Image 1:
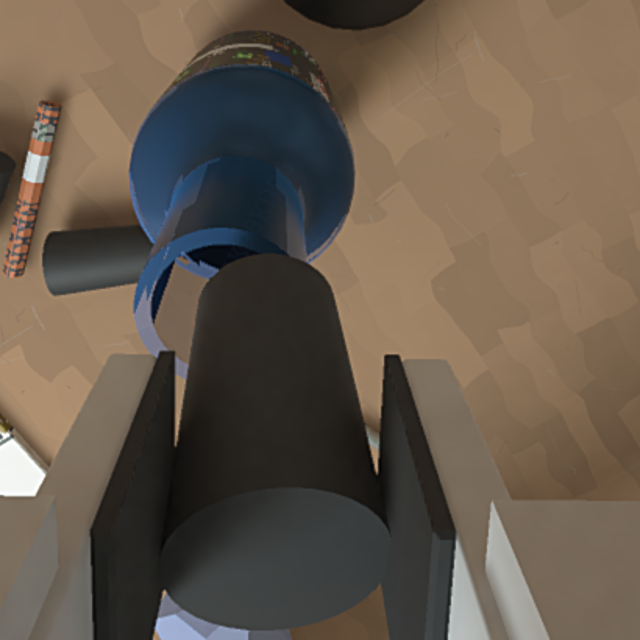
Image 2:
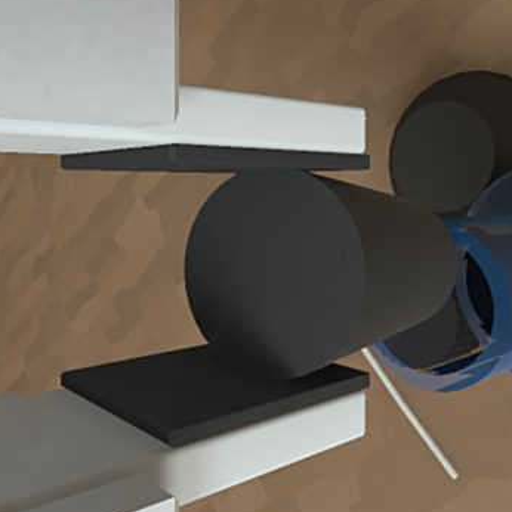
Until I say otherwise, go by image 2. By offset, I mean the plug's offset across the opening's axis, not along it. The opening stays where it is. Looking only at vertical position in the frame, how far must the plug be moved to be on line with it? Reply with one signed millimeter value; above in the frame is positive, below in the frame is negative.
-7.2 mm
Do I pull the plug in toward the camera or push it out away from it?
Pull it in toward the camera, 1.4 mm.
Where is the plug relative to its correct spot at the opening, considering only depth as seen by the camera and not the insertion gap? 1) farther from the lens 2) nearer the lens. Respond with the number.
1
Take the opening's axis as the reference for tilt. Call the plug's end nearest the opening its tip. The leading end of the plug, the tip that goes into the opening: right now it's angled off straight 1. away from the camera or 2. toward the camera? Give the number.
1
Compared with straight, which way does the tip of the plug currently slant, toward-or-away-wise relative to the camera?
Away from the camera
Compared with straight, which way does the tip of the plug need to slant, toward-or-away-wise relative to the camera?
Toward the camera
